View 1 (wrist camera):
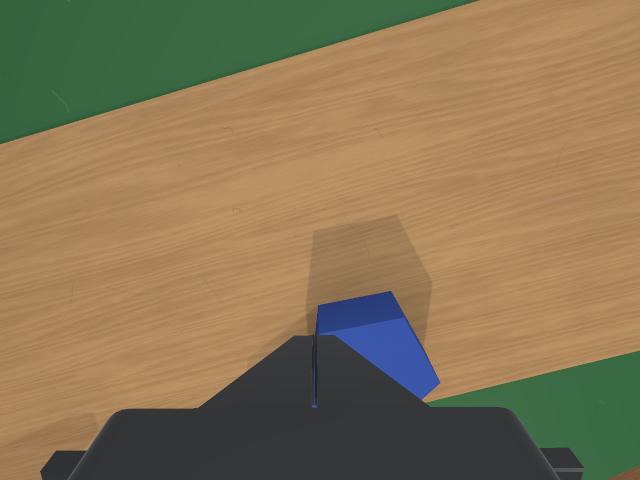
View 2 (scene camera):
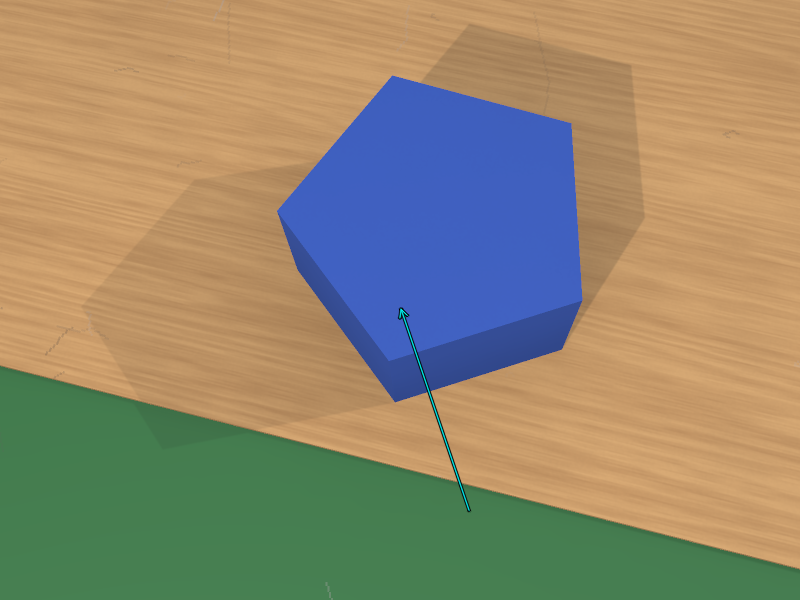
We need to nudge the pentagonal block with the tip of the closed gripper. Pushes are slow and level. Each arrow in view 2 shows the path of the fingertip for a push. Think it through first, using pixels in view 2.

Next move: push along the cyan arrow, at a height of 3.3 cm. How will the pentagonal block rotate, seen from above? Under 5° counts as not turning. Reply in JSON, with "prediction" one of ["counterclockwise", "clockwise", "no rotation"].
Center of mass: (441, 241)
Path: (469, 510) to (401, 309)
Looking along the push, its line passes 1.7 cm left of the center of mass.
Pushing on the left turns it clockwise.
Answer: {"prediction": "clockwise"}
